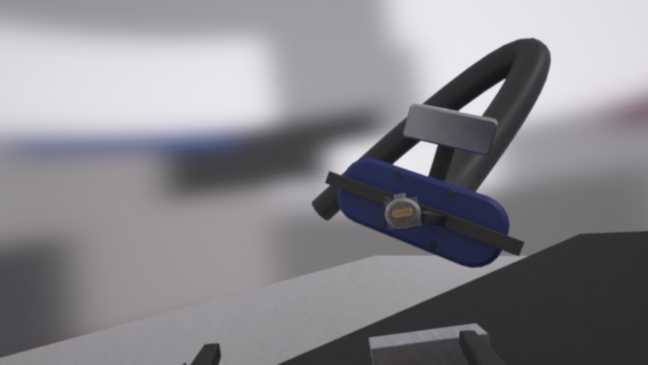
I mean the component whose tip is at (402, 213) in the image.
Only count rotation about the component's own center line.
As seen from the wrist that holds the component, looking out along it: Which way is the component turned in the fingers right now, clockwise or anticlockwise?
clockwise

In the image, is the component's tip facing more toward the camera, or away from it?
toward
